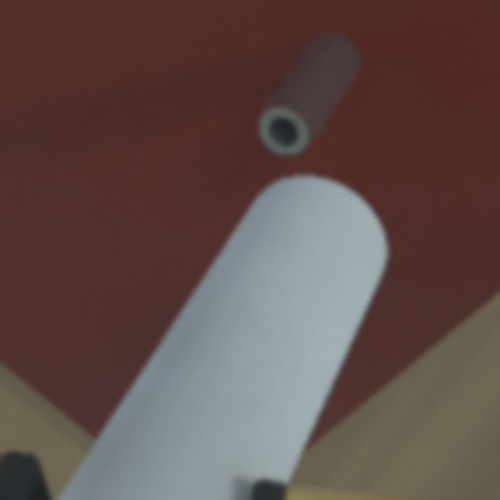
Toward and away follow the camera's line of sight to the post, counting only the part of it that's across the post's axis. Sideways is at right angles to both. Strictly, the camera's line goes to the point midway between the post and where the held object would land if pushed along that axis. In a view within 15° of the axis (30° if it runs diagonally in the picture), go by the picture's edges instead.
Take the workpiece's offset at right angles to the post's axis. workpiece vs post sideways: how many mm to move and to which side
5.2 mm, left
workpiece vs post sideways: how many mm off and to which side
5.2 mm, right
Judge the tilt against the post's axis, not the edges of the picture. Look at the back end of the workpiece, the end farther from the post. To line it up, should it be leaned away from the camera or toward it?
Toward it
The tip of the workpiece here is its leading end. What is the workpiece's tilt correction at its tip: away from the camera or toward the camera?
The tip needs 2.2° away from the camera.
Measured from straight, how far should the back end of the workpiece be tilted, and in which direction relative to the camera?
2.2°, toward the camera
